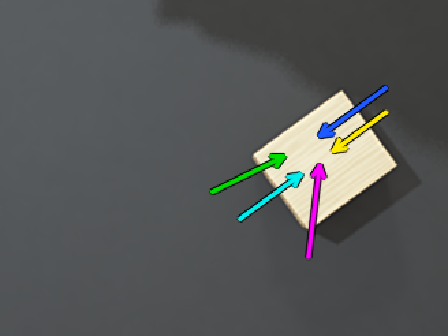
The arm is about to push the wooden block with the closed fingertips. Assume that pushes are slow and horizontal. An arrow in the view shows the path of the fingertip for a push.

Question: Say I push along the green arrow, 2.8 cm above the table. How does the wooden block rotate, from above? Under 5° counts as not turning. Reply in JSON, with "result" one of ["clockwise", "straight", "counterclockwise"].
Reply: {"result": "clockwise"}
